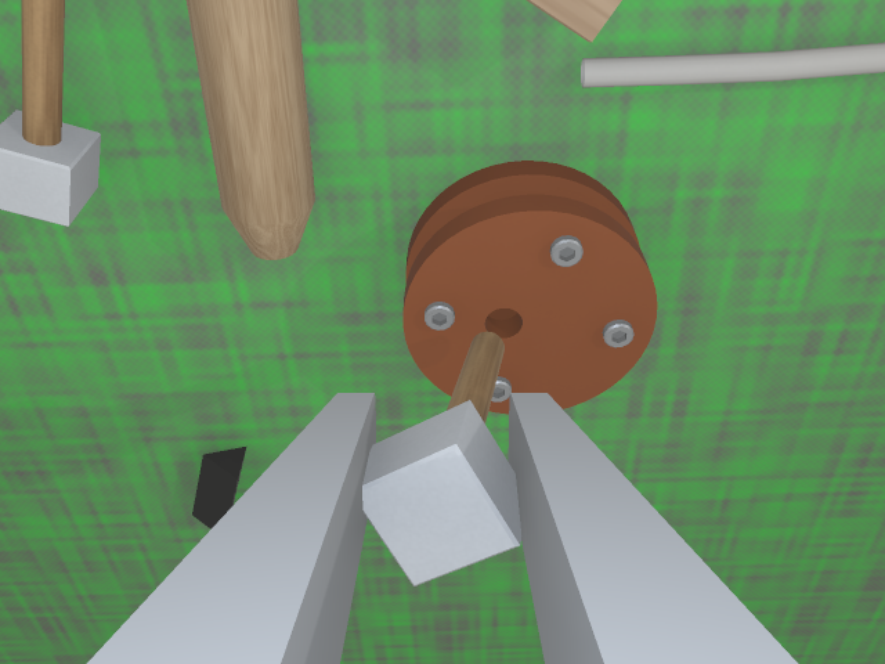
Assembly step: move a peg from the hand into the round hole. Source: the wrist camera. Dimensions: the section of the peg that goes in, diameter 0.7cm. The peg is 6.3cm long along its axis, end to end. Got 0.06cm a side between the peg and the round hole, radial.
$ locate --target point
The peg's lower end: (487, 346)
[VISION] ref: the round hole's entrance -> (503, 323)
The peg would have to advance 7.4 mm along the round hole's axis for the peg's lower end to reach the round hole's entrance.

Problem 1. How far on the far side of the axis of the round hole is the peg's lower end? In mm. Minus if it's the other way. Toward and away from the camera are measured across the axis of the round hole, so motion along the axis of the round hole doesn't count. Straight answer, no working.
+0.1
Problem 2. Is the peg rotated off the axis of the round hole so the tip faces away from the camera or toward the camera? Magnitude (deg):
away, 17 degrees
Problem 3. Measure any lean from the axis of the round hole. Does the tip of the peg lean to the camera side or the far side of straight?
It leans to the far side, by 17°.
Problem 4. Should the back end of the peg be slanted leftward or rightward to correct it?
It should be slanted rightward.
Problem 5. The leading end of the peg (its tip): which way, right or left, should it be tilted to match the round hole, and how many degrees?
Left, 8°
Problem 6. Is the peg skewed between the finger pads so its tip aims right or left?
right
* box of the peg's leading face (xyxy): [473, 332, 502, 360]
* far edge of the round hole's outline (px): (504, 338)
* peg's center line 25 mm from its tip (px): (471, 399)
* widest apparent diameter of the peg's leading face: 30 px
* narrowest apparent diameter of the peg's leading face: 27 px
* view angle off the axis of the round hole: 37 degrees
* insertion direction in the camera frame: [0.00, -0.61, 0.79]
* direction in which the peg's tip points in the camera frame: [0.17, -0.36, 0.92]
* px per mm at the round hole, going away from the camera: 3.7
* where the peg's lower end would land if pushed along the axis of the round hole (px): (486, 325)
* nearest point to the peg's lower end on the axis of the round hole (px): (505, 344)
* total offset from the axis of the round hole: 3.7 mm
